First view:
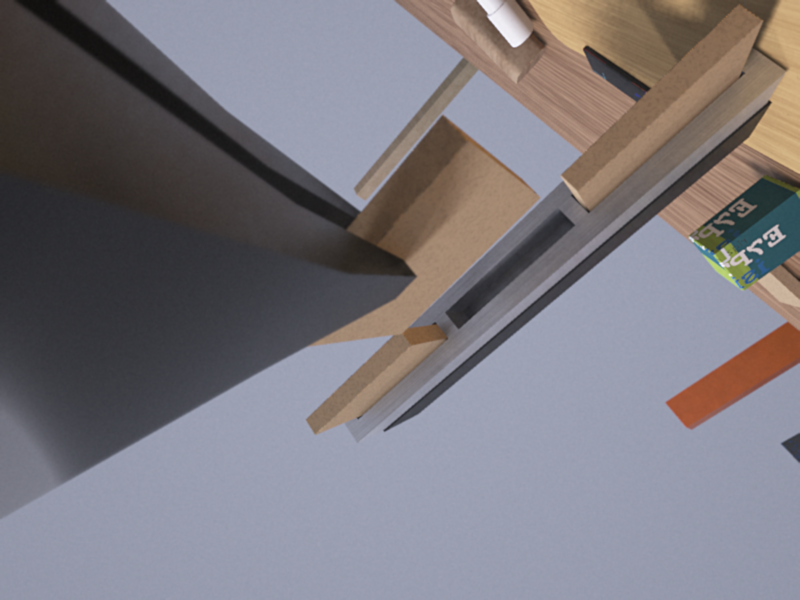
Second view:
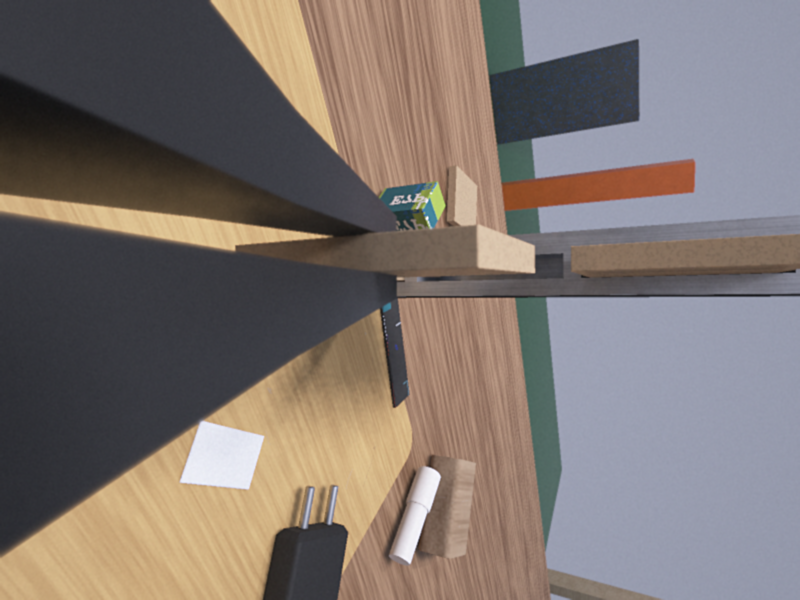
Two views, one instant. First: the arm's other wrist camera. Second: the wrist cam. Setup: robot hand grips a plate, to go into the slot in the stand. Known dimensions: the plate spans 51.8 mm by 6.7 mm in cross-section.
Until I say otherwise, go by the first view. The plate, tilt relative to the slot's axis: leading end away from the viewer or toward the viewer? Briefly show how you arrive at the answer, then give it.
If it were straight, the plate would be seen about 21° from end-on
It's seen about 24° from end-on
Its rear end leans 24 - 21 = 3° away from the viewer, so its leading end points toward the viewer
Answer: Toward

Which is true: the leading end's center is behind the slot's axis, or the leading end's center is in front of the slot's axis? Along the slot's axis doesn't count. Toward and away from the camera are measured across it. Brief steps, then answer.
The first view: leading end at [458, 262], slot at [505, 271]
The second view: leading end at [436, 264], slot at [484, 268]
Let g be the gap along the axis, d the offset away from the first view's camera, and s the offset downward in the first view
s ≈ -0.3 mm
In the first view it looks 12.6 mm out along the axis: 0.27 g + 0.96 d = 12.6
In the second view it looks 12.8 mm out along the axis: 0.31 g - 0.71 d - 0.63 s = 12.8
Solving: g = 43.0 mm, d = 1.0 mm
Answer: Behind

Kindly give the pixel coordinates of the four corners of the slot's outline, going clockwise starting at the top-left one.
[444, 312], [557, 207], [575, 225], [458, 329]

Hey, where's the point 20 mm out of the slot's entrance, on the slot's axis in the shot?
[488, 268]

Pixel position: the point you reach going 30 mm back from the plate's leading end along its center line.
[400, 252]

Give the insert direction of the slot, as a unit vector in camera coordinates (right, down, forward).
[0.48, -0.01, 0.88]

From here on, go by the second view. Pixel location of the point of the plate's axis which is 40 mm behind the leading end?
[358, 256]

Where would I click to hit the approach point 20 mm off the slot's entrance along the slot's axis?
[465, 265]

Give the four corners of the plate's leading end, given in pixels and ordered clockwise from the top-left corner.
[355, 256], [534, 245], [534, 273], [356, 279]

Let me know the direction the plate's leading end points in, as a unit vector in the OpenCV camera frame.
[0.45, -0.03, 0.89]

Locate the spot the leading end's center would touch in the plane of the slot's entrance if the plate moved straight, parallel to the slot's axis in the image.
[485, 271]

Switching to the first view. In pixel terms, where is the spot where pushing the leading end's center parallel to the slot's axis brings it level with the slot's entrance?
[502, 270]

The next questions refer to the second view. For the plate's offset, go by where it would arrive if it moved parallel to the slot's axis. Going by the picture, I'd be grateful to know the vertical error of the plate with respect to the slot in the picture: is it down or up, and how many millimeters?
Down, 1.0 mm

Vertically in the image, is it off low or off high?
Low
